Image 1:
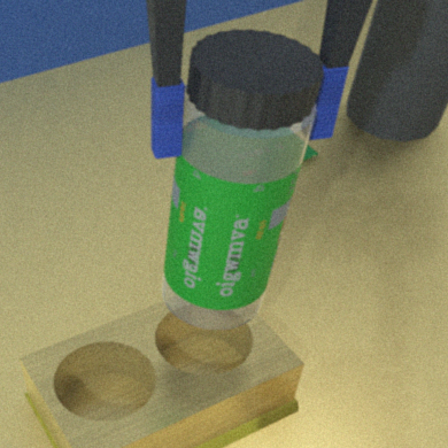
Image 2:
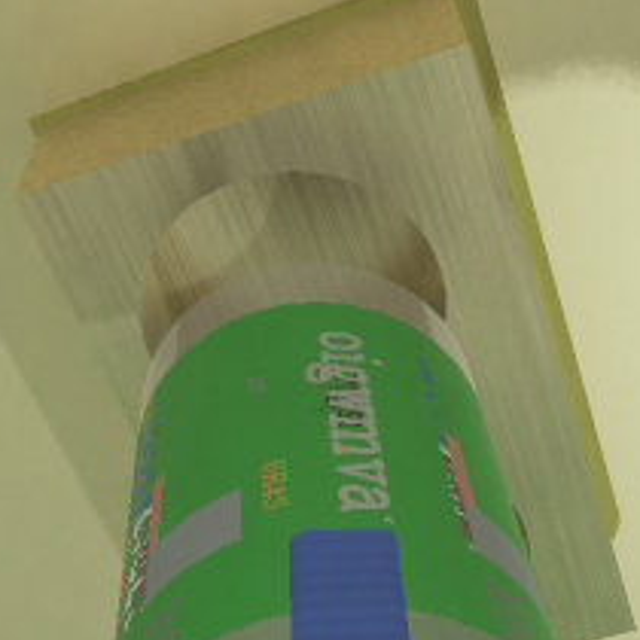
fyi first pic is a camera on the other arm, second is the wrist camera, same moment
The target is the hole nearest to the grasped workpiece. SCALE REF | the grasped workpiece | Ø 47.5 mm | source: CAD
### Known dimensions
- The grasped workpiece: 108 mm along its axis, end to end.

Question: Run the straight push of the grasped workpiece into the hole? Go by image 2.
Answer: No. Swing the grasped workpiece's back end 3 degrees away from the camera, pivoting on its leading end. Move the grasped workpiece 1.6 mm left and 1.1 mm away from the camera. Then guide it straight in.

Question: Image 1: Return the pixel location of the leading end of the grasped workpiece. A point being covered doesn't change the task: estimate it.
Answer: [211, 296]

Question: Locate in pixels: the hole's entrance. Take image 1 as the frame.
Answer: [203, 337]

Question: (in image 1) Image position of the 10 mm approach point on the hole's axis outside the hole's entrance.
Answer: [205, 323]

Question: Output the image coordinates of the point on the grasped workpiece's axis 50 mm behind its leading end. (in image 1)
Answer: [228, 206]

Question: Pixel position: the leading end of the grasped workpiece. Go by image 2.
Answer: [307, 408]

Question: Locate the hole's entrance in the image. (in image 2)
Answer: [293, 314]

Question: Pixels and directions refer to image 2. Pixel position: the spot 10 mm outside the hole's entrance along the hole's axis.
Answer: [294, 345]

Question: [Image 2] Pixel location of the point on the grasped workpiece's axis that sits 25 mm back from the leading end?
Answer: [317, 504]

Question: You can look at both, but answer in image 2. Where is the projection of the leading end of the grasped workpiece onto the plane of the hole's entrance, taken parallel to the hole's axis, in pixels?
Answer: [303, 308]

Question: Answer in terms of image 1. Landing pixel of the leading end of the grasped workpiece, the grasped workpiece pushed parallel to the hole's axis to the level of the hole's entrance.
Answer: [206, 339]
